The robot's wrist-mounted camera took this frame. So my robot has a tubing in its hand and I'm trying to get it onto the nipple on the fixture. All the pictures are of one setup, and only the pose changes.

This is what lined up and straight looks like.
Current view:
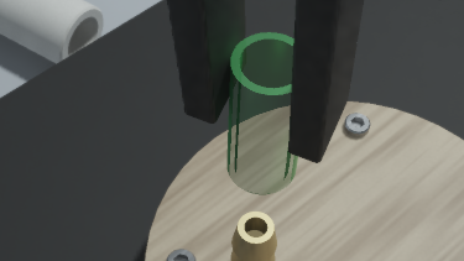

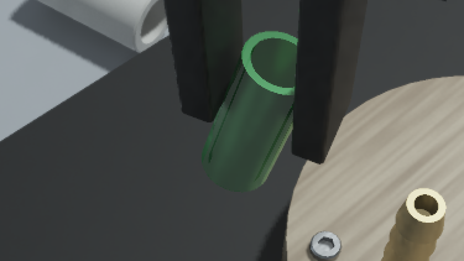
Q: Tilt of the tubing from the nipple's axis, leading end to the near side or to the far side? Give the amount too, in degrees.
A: Near side, 3 degrees

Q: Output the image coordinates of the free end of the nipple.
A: (426, 205)

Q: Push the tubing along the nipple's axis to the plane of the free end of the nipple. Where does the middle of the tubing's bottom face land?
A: (234, 176)

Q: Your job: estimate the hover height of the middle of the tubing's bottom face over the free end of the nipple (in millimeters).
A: 4.3 mm

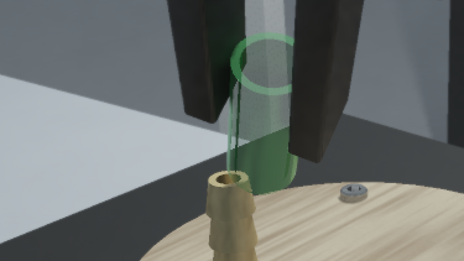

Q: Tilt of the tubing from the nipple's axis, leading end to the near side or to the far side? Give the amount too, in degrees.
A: Far side, 33 degrees

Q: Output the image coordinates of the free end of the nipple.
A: (228, 178)

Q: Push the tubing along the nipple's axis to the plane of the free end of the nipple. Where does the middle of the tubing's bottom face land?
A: (262, 183)

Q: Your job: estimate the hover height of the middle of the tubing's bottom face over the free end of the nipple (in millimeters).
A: 3.3 mm

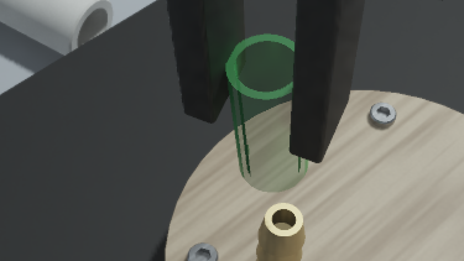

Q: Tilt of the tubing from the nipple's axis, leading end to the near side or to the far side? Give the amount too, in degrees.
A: Far side, 3 degrees

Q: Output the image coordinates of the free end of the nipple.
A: (283, 219)

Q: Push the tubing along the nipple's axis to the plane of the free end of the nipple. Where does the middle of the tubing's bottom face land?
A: (269, 202)

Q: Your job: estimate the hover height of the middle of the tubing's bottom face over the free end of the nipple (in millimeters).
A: 13.0 mm

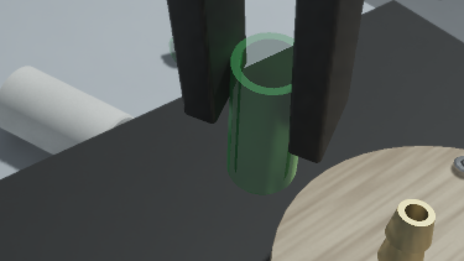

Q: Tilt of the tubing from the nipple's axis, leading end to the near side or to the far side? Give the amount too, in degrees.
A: Far side, 16 degrees

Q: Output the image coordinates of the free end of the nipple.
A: (416, 212)

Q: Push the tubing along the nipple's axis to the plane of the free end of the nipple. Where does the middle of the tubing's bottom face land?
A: (256, 195)

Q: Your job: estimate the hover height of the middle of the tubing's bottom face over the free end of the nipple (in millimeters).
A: 6.9 mm
